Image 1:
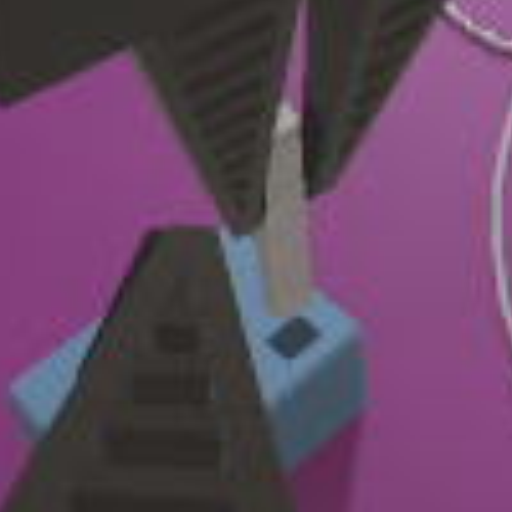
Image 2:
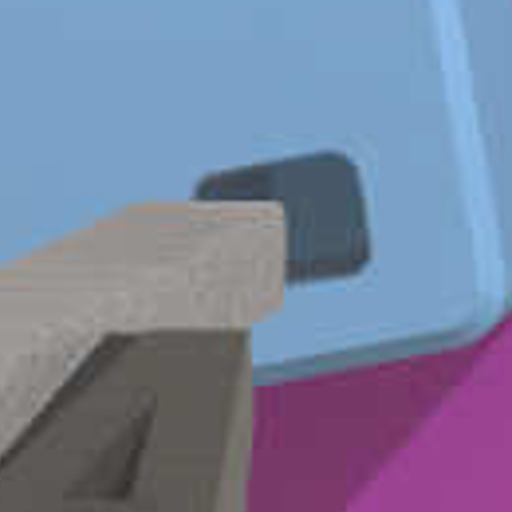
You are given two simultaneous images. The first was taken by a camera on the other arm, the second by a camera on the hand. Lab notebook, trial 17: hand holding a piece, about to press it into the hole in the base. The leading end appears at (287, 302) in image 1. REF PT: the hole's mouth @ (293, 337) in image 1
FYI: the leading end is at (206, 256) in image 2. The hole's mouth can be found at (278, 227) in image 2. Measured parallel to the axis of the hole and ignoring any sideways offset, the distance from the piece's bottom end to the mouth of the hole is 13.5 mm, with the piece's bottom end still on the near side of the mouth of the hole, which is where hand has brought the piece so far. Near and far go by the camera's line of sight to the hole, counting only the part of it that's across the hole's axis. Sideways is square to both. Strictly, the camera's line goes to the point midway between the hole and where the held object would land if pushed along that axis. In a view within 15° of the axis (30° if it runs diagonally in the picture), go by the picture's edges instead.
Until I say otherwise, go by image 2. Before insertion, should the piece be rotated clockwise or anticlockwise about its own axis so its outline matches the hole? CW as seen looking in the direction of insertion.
anticlockwise
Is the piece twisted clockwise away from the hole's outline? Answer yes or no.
Yes
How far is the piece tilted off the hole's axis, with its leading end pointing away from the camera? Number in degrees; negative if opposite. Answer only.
-1
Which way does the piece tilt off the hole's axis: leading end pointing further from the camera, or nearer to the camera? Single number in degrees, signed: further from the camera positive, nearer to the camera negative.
-1
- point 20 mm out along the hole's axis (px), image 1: (287, 280)
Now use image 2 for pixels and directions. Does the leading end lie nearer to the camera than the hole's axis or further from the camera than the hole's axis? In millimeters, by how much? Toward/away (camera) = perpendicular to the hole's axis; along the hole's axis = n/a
further, 1 mm
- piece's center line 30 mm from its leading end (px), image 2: (21, 361)
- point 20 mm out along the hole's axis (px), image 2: (185, 268)
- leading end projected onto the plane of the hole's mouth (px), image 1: (291, 339)
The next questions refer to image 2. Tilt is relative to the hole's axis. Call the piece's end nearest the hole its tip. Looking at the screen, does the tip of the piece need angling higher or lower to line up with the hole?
Lower
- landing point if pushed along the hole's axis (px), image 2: (267, 229)
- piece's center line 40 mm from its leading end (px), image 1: (275, 179)
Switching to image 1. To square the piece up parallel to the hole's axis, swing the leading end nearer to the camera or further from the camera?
nearer
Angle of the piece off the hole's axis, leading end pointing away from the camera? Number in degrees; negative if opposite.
2
